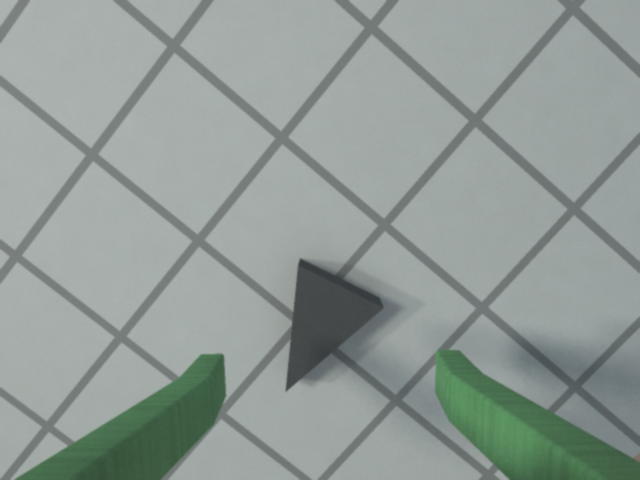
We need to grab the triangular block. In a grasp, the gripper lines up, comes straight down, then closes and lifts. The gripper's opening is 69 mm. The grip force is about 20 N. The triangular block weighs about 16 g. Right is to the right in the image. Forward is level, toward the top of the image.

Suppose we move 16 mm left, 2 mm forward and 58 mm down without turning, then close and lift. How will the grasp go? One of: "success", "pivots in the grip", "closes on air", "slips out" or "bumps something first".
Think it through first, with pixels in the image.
Open fingertips: (215, 315) and (369, 312)
Their height above the table: 6 mm
Way in: a finger hits the triangular block at (371, 302).
Answer: bumps something first
